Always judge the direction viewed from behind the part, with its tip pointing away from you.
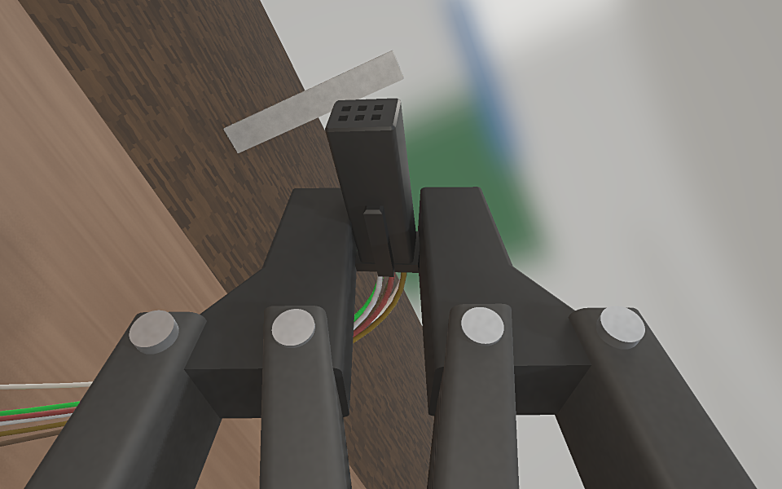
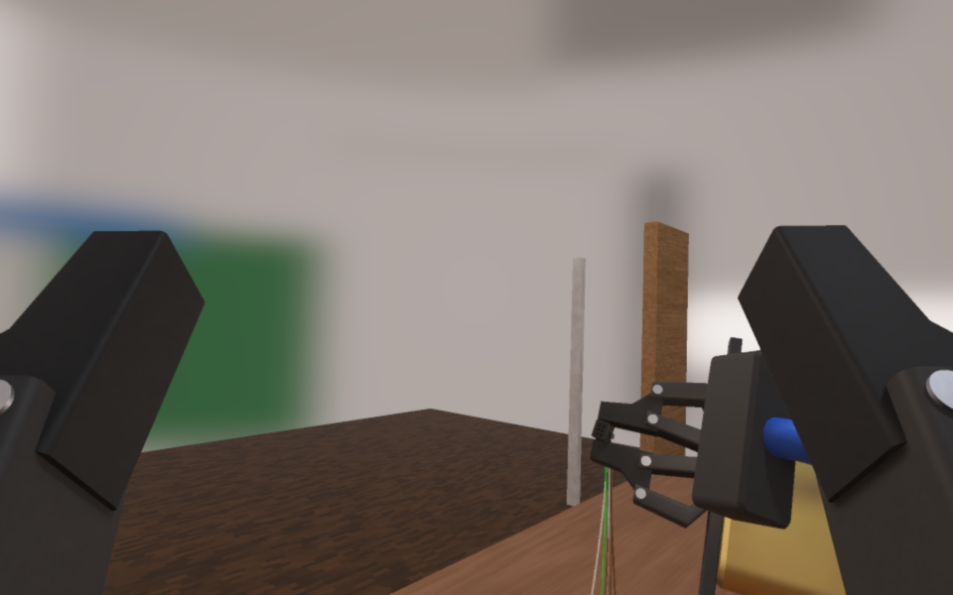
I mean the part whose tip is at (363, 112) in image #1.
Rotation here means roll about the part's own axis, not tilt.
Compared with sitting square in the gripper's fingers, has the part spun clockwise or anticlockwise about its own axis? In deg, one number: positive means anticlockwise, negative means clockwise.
8
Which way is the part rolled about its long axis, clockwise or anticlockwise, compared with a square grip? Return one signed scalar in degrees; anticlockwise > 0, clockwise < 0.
8
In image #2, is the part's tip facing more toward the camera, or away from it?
toward
